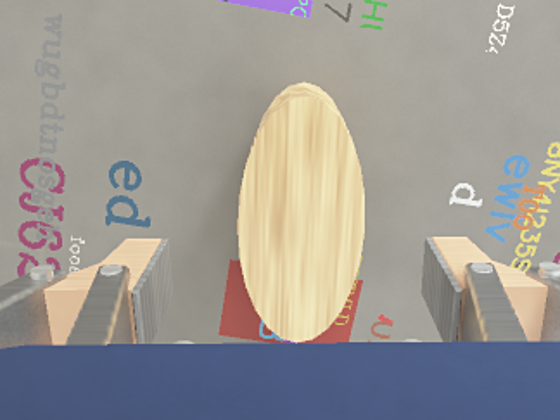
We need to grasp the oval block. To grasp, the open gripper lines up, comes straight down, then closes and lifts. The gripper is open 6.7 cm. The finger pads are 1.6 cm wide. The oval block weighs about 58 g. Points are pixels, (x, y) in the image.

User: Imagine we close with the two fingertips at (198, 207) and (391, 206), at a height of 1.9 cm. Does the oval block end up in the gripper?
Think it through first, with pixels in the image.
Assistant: Way in: clear.
The fingers overlap it by 1.8 cm from their tips.
Width at the pads: 4.0 cm
Once gripped, the pads press on it head-on.
Weight: about 58 g
Center of mass: (300, 209), 0.1 cm horizontally from the middle of where it's gripped
The pads can hold that.
Answer: Yes.
